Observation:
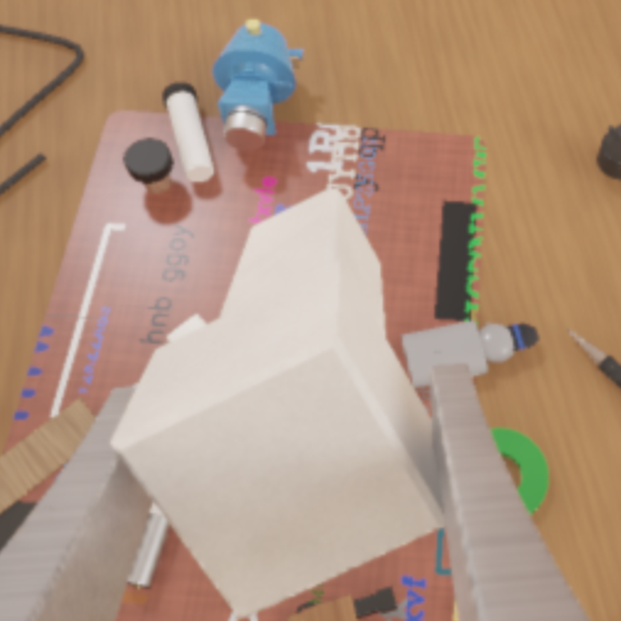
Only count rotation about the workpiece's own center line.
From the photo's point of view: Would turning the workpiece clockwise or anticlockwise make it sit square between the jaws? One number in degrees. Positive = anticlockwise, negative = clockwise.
-24
